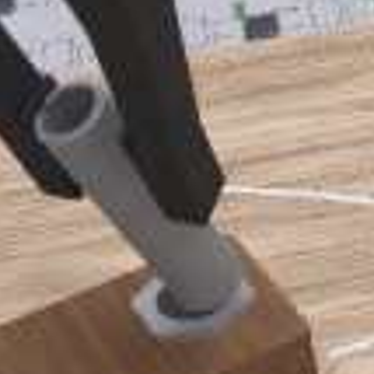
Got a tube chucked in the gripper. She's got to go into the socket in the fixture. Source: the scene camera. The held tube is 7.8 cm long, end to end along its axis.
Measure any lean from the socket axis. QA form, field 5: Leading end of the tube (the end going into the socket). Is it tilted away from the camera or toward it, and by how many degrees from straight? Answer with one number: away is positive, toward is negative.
13°

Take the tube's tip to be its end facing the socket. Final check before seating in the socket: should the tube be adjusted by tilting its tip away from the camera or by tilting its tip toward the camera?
It should be adjusted by tilting its tip 13° toward the camera.

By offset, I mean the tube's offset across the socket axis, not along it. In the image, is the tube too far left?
No

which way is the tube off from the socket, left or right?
right

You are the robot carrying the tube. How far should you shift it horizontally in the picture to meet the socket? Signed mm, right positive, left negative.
-5.4 mm

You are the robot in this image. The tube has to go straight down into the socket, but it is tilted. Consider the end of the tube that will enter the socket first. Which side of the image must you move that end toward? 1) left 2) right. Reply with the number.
1

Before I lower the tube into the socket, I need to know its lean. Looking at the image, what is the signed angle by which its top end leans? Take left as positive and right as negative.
19°
